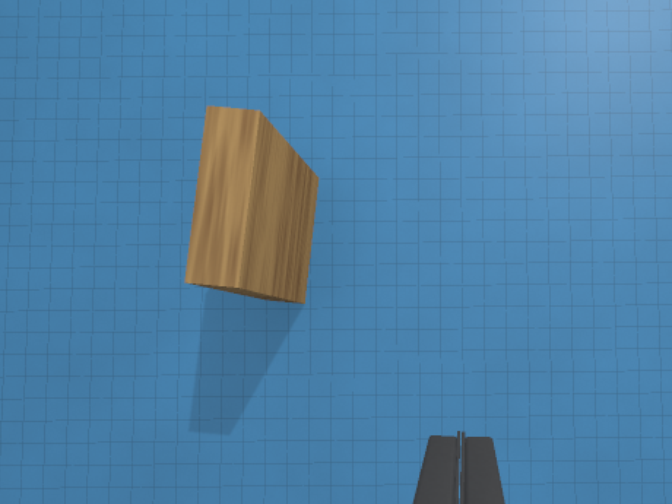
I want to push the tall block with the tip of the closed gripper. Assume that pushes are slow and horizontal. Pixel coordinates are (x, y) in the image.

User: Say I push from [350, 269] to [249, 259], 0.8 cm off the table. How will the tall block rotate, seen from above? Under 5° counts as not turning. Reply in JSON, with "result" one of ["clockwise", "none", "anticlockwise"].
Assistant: {"result": "clockwise"}
